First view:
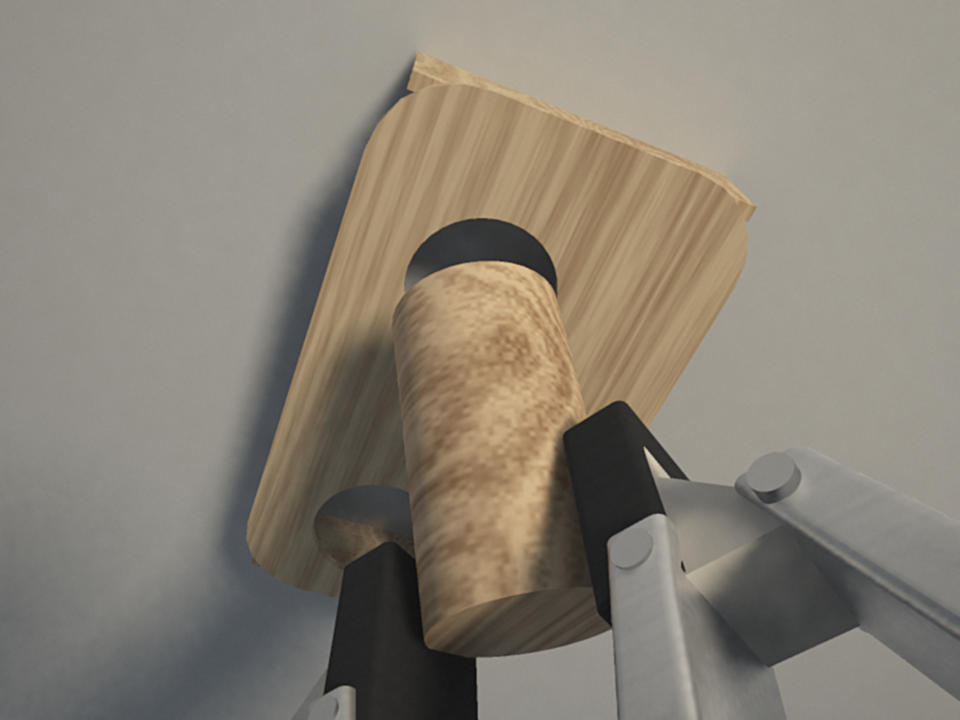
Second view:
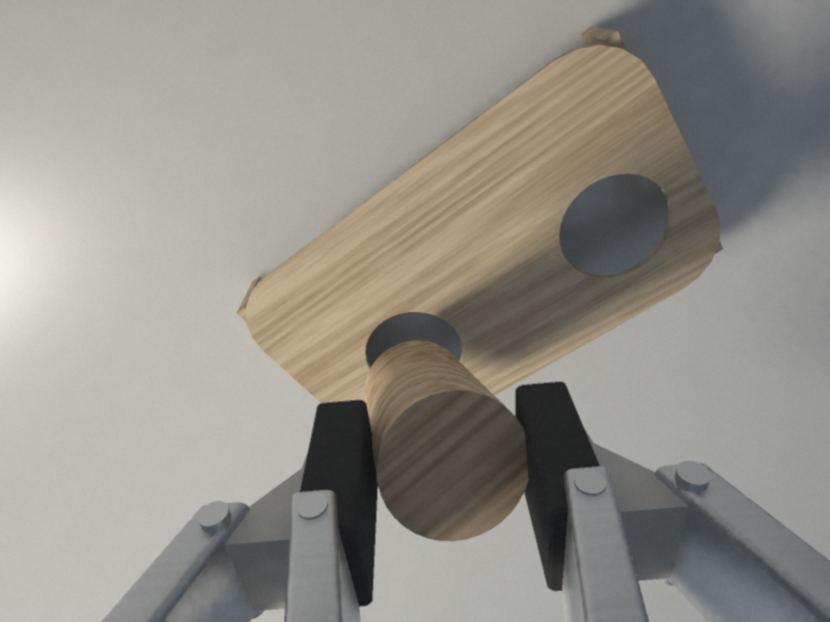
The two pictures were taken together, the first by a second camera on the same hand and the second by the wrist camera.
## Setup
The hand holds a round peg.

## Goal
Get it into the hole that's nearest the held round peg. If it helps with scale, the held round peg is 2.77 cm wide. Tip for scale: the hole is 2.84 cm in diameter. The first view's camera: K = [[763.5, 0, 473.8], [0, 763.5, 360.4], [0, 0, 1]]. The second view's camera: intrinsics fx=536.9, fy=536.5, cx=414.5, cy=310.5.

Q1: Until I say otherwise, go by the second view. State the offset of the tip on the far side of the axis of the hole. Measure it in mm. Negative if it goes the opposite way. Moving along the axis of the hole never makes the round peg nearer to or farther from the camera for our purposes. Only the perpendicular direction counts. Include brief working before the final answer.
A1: The second view: tip at (416, 391), hole at (414, 353)
The first view: tip at (475, 318), hole at (480, 291)
Let g be the gap along the axis, d the offset away from the second view's camera, and s the offset to the right in the second view
s ≈ 0.1 mm
In the second view it looks 10.0 mm out along the axis: 0.58 g + 0.81 d = 10.0
In the first view it looks 4.4 mm out along the axis: 0.43 g - 0.78 d + 0.45 s = 4.4
Solving: g = 14.1 mm, d = 2.2 mm
So: +2.2
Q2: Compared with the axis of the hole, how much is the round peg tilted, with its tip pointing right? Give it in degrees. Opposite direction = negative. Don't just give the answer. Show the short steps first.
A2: Tip at (416, 391)
50 mm back along its center line: (454, 465)
If it were straight, that would be at (422, 560)
The difference has a component of 34.0 px right
At about 5.45 px/mm, that's 34.0 / 5.45 = 6.2 mm
Its back end leans asin(6.2 / 50) = 7° that way, so its tip points left
So: -7
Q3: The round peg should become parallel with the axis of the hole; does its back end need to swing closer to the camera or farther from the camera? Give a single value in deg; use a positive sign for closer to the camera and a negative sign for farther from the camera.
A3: -24
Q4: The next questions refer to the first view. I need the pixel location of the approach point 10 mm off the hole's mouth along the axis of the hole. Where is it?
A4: (482, 316)
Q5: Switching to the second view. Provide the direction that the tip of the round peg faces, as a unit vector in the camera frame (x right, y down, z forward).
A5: [-0.13, -0.12, 0.98]
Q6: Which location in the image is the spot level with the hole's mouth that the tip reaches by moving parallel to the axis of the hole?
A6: (414, 360)
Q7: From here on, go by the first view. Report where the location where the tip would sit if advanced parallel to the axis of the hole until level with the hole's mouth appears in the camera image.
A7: (473, 282)
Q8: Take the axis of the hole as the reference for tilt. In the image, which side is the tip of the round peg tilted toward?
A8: Left
